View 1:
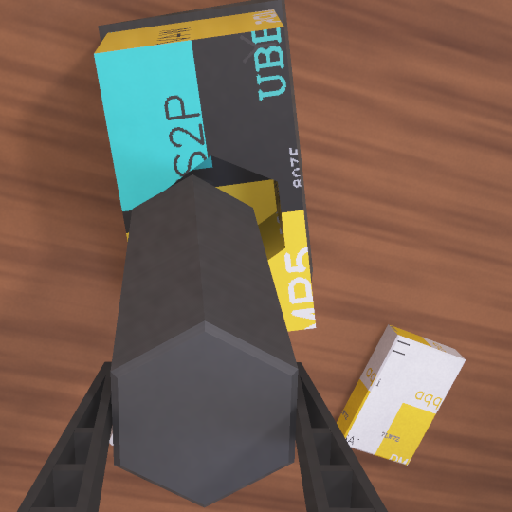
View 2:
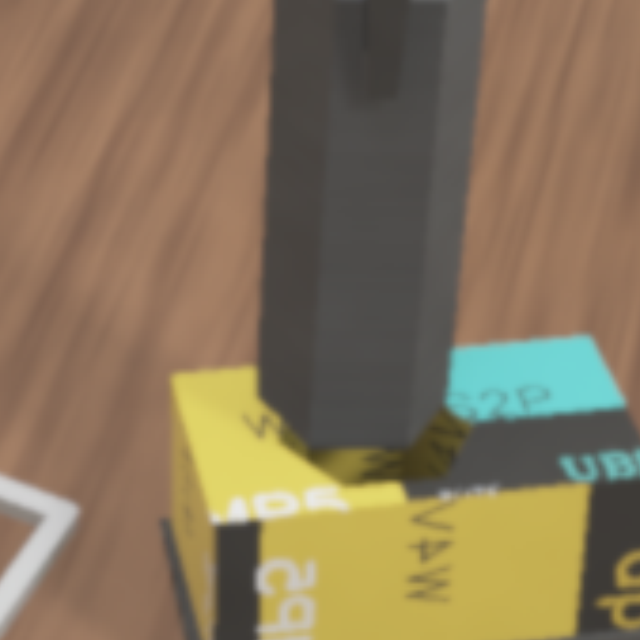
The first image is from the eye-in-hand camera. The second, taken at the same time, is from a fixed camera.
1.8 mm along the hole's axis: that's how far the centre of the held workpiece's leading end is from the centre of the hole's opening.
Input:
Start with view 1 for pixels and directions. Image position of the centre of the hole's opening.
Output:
(220, 223)
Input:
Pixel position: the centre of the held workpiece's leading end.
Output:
(192, 239)
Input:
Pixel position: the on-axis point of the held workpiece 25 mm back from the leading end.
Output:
(195, 275)
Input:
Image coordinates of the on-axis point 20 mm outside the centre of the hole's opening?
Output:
(222, 251)
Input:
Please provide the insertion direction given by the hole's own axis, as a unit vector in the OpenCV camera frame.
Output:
[0.00, -0.36, 0.93]
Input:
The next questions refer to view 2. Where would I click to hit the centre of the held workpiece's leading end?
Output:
(351, 402)
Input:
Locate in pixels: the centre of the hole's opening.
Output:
(375, 432)
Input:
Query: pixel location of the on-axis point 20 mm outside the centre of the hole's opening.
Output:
(379, 339)
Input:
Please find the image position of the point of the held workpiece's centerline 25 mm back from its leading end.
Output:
(360, 287)
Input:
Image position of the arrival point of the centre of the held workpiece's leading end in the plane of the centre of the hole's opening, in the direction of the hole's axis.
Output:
(351, 410)
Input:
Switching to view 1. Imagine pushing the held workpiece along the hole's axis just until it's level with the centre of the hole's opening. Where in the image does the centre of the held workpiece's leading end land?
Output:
(192, 237)
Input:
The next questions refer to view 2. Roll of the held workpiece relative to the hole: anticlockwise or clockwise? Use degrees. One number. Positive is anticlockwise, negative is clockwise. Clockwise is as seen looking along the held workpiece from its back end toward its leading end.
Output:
-8
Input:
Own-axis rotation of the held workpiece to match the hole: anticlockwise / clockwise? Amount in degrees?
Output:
8 degrees anticlockwise
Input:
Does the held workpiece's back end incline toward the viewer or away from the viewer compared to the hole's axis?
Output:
Toward
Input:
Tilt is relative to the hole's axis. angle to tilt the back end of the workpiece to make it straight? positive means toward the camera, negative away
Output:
-2°
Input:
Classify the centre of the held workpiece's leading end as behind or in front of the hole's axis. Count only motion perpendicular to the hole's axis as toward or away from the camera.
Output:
Behind
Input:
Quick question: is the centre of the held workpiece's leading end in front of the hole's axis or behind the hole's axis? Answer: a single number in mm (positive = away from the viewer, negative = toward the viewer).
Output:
+6.9
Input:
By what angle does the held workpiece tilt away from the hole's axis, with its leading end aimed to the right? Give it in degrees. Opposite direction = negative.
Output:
-2
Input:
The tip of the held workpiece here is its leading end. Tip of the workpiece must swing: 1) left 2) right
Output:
2
